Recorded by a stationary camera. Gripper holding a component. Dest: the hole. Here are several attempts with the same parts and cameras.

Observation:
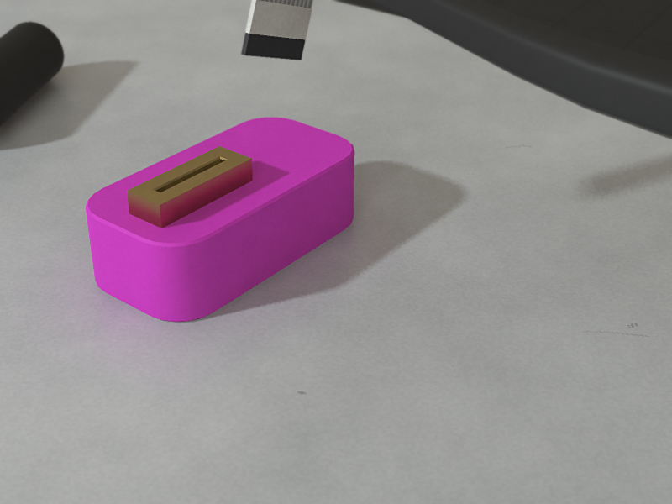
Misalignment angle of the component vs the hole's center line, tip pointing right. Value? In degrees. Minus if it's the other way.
-14
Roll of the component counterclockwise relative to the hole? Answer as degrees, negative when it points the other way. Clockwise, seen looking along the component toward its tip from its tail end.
1
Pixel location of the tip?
x=272, y=57
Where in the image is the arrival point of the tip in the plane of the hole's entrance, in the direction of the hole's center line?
x=274, y=163

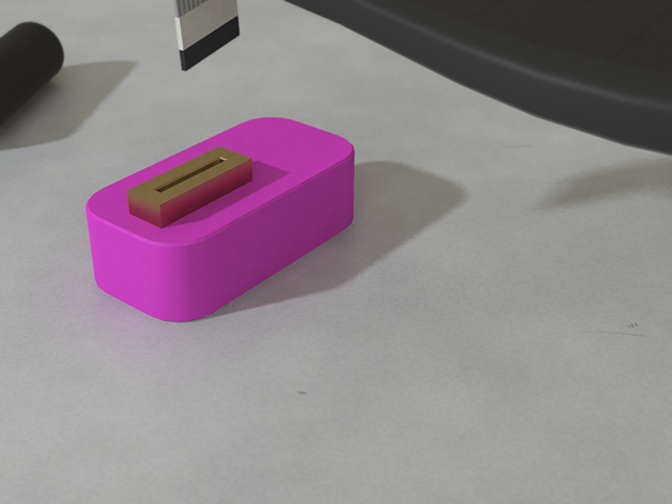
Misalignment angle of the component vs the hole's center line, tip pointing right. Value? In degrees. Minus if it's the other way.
3
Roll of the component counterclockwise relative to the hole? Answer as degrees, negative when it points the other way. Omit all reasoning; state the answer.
9
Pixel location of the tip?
x=211, y=52
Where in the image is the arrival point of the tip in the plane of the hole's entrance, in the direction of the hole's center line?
x=218, y=171

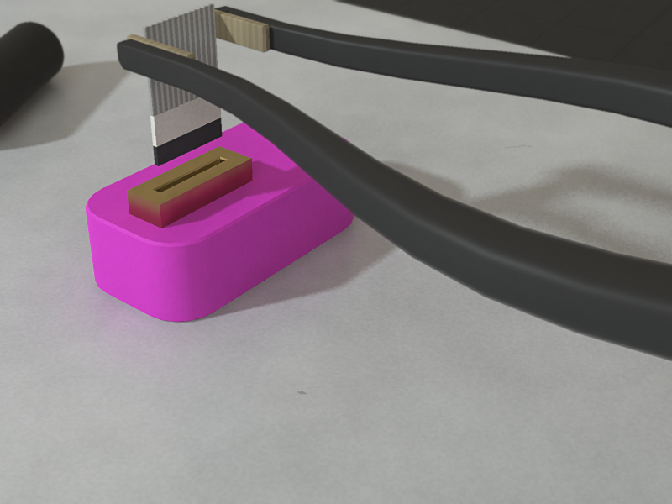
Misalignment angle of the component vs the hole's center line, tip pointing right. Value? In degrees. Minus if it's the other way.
0
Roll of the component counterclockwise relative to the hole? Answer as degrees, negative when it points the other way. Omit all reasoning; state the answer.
0
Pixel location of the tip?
x=189, y=150
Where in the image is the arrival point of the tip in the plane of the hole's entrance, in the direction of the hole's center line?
x=191, y=173

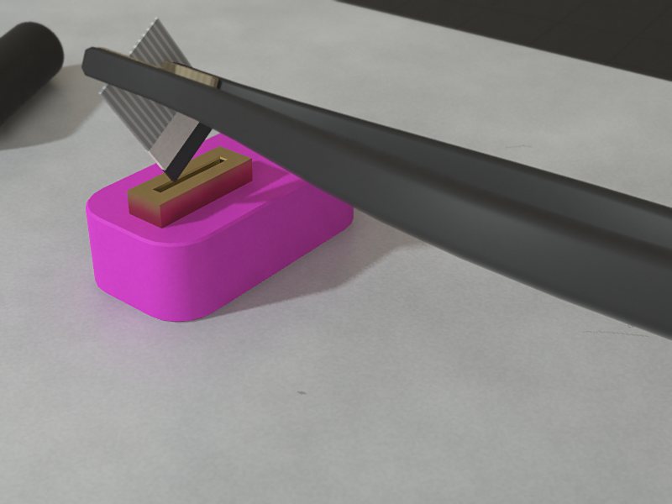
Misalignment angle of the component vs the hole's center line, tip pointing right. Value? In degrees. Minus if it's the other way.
24
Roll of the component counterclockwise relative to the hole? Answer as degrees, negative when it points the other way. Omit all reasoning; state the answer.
1
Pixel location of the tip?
x=198, y=146
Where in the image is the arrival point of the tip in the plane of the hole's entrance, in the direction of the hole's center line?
x=200, y=177

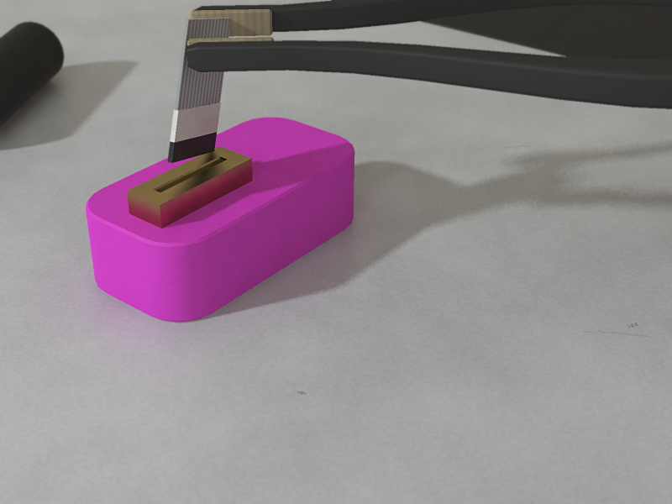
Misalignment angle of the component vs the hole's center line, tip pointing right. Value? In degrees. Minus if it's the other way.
-11
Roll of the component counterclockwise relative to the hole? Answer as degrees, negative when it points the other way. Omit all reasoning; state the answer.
16
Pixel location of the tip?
x=191, y=156
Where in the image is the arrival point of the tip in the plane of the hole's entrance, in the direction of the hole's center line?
x=192, y=168

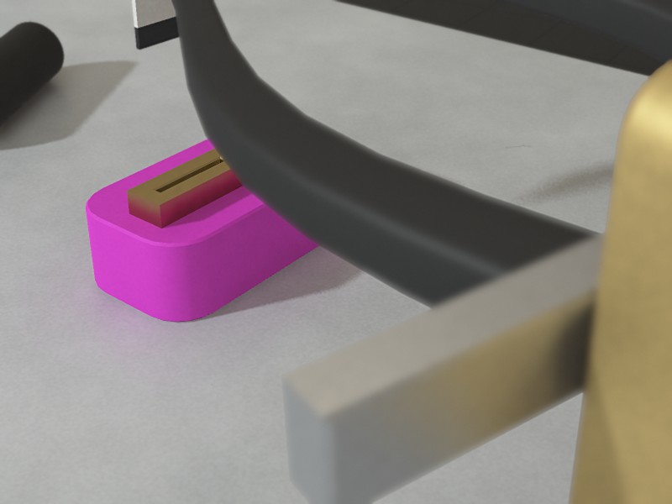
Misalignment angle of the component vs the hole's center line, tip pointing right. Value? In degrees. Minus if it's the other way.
0
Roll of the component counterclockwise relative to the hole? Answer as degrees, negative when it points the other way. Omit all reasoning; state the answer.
-4
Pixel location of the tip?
x=175, y=37
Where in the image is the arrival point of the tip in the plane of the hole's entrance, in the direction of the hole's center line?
x=185, y=170

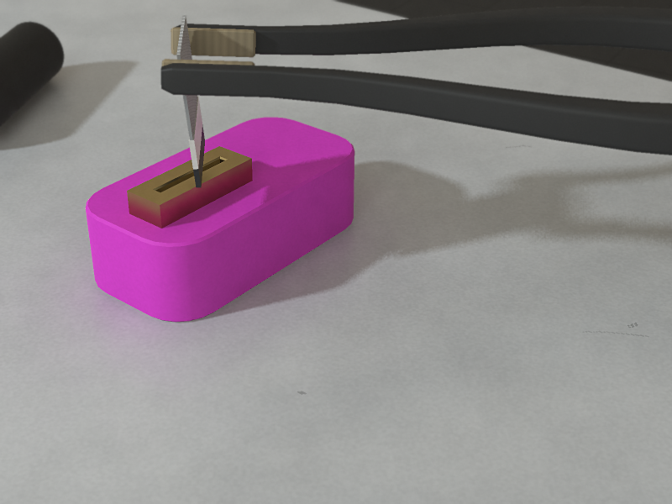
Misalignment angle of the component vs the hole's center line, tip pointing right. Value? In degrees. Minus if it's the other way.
4
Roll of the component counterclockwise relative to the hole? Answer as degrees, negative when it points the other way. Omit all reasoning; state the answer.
42
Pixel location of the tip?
x=200, y=163
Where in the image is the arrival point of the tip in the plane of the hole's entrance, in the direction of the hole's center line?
x=201, y=179

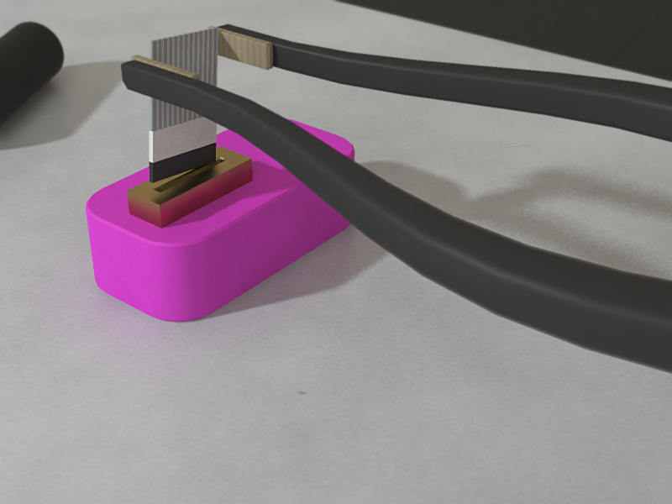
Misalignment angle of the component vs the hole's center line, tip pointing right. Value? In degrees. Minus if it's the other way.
-5
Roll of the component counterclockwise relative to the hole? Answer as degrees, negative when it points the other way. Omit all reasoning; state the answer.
1
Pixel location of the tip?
x=183, y=171
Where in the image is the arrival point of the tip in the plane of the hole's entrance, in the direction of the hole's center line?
x=183, y=176
